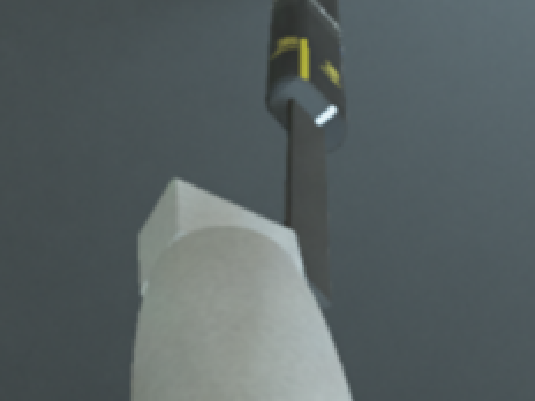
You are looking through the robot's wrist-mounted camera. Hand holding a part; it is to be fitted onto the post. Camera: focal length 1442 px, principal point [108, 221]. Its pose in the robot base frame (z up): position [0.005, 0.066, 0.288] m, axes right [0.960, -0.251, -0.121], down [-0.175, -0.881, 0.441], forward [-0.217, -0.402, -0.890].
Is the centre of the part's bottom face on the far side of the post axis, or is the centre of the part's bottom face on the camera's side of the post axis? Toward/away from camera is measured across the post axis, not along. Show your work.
Leading end at [216, 234], post at [307, 285]
Gap along the axis ≈ 10.7 mm
Pushed straight on, it lands at [221, 191]
Its miss has a component of 88.7 px towards the camera
Scale that way ≈ 7.98 px/mm
Offset = 88.7 / 7.98 = 11.1 mm
Answer: Camera's side

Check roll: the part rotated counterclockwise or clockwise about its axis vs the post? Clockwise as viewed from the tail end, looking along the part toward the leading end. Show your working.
Across its leading end, its midline runs from [154, 207] to [276, 261]
Matched to the post, that would run from [168, 191] to [262, 276]
So it's rolled about 18° counterclockwise
Answer: Counterclockwise

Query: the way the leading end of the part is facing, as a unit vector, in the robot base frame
[-0.11, 0.10, -0.99]

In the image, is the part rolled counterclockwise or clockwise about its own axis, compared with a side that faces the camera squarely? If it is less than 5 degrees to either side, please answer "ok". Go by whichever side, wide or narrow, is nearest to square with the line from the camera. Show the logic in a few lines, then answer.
Across its leading end, its midline runs from [154, 207] to [276, 261]
Square to the camera, that would run from [146, 244] to [286, 225]
So it's rolled about 36° clockwise
Answer: Clockwise

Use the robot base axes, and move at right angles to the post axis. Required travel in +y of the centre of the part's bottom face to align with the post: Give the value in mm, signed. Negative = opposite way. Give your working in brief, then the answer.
Move right ≈ 10.0 mm, along [0.97, -0.25, 0.00]
Move away from the camera ≈ 11.1 mm, along [-0.25, -0.97, 0.00]
y: 10.0 × -0.25 + 11.1 × -0.97 = -13.3 mm
Answer: -13.3

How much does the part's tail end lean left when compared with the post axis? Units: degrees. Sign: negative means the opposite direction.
-7

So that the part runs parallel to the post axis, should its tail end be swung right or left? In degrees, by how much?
Left, 7 degrees

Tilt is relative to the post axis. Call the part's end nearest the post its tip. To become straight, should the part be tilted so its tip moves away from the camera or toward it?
It should be tilted so its tip moves away from the camera.

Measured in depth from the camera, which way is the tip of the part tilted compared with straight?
Toward the camera

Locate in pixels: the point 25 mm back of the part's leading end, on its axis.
[236, 378]

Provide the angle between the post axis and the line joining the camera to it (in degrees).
29 degrees
